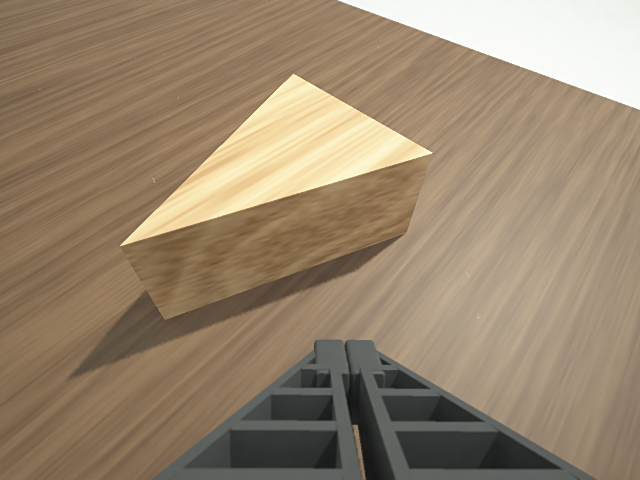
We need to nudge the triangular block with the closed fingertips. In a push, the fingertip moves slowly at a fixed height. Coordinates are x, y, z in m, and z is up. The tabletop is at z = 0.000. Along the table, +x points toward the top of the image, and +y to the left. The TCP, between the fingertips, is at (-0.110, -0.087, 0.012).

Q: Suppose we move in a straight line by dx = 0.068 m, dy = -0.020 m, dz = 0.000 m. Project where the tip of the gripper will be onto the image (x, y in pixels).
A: (386, 189)

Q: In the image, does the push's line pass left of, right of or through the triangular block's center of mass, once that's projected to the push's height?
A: Right of it

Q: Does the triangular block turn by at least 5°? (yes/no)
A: yes

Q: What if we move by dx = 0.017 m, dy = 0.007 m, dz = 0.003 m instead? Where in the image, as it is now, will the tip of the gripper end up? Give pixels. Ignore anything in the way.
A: (319, 302)

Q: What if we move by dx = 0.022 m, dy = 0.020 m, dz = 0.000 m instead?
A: (276, 291)

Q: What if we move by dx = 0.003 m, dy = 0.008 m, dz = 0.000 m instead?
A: (313, 351)
